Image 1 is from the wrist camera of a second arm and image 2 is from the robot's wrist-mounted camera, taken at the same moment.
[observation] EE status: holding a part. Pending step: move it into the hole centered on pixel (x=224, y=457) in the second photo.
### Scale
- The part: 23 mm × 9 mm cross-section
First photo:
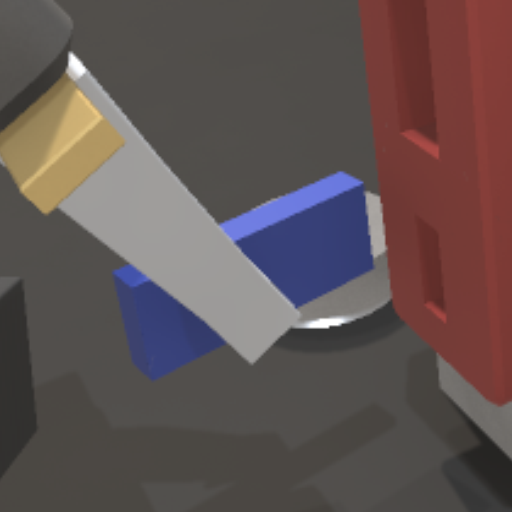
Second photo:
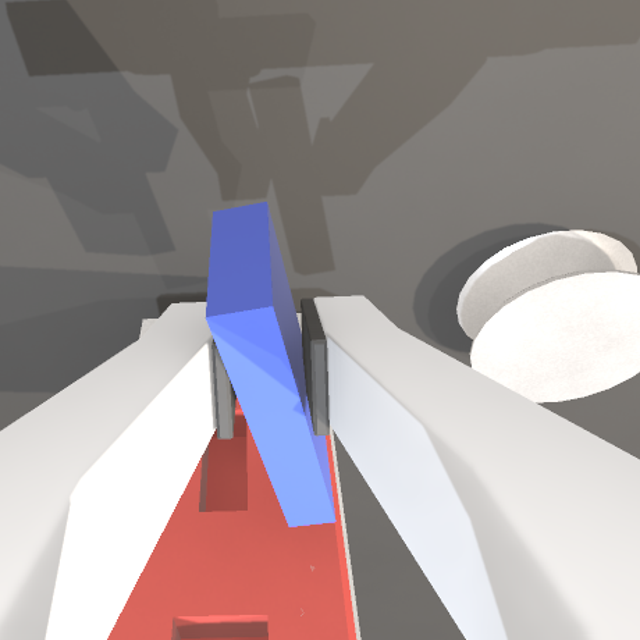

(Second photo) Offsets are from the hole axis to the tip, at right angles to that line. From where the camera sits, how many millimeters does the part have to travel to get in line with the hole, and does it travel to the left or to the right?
17.6 mm, to the left
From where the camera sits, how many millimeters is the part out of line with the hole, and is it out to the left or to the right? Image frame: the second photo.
17.6 mm, to the right
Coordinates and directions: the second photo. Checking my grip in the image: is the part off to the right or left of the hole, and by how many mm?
Right, 17.6 mm
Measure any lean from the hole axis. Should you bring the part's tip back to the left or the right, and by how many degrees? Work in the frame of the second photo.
The left, 10°
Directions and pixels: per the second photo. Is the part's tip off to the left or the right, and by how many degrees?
The right, 10°
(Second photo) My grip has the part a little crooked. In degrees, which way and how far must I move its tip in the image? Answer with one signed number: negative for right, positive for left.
10°
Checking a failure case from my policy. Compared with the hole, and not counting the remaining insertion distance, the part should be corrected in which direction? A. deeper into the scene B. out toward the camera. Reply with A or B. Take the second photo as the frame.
A
